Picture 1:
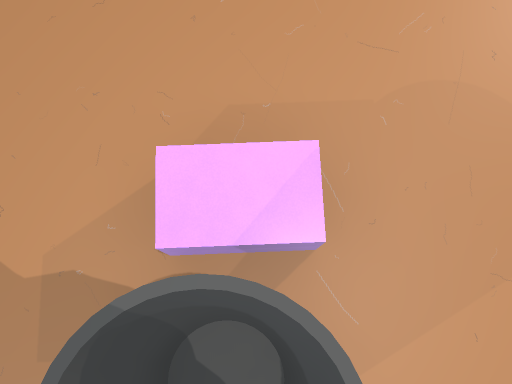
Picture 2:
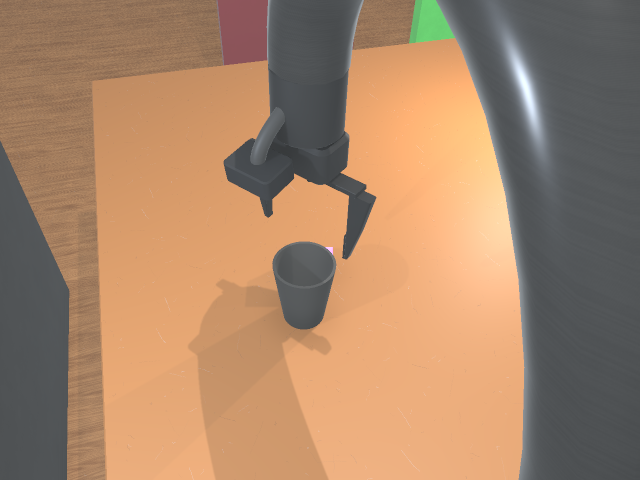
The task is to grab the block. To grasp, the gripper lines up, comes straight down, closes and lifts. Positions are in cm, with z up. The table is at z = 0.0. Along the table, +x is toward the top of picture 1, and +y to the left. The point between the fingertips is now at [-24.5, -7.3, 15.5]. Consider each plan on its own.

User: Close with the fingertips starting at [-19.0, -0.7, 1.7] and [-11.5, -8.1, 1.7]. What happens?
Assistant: It slips out as the fingers close.

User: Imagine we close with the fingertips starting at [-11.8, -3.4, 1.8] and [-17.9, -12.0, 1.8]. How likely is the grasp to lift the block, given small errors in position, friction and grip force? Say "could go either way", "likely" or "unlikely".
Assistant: could go either way

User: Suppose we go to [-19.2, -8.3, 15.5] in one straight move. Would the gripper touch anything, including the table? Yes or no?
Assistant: No

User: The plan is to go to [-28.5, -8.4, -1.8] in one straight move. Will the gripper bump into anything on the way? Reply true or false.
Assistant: true
